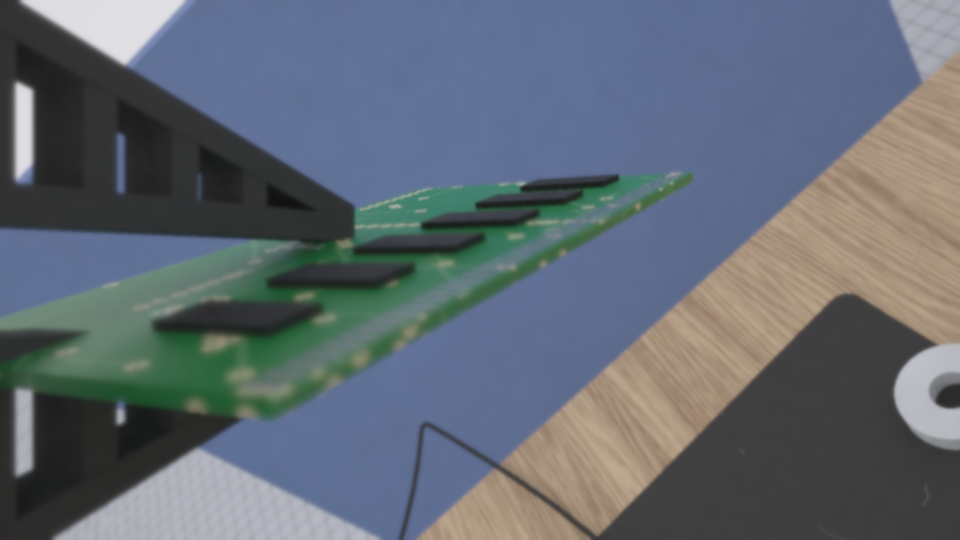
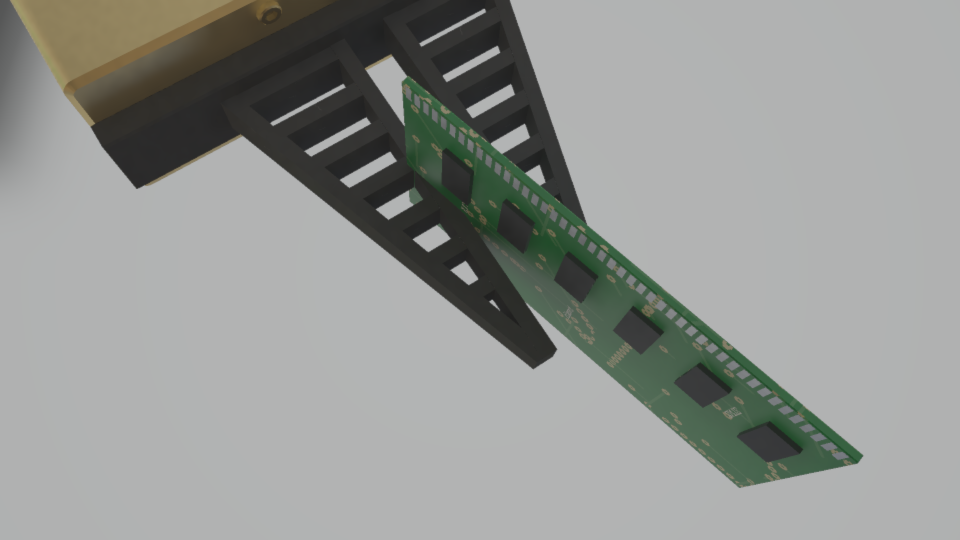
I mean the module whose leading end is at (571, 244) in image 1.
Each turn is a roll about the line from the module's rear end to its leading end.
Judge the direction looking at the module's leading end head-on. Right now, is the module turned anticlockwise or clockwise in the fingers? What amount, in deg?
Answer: anticlockwise, 15 degrees
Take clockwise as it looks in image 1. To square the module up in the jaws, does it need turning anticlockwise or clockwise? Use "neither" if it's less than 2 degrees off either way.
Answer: clockwise
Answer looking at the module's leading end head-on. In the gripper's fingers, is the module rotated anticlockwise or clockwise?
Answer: anticlockwise
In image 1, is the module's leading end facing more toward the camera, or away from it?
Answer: toward
